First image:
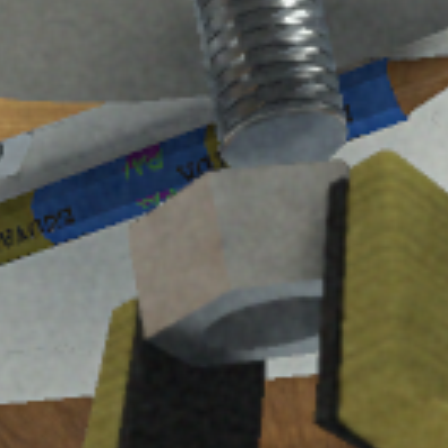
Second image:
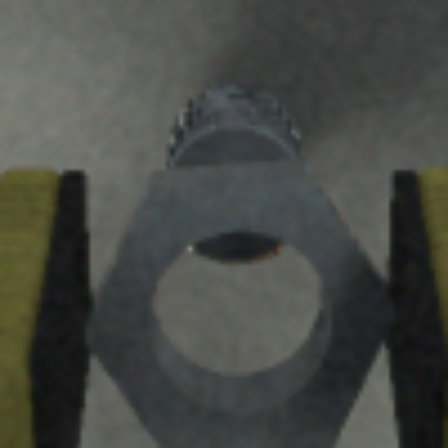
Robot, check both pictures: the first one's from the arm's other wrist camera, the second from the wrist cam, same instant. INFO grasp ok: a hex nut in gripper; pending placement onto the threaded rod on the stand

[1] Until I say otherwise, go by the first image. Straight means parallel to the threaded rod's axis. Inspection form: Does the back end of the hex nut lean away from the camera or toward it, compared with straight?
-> The back end leans 3.1° away from the camera.
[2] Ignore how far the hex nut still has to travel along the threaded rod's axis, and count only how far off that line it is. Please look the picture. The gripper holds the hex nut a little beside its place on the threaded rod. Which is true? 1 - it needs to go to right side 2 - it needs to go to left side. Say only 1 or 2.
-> 1
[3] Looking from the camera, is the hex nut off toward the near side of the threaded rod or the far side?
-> Near side
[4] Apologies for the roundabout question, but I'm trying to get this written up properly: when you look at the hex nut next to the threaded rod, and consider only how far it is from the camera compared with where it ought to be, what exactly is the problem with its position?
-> It's too close to the camera
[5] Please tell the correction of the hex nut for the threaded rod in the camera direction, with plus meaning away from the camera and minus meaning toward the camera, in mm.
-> +4 mm
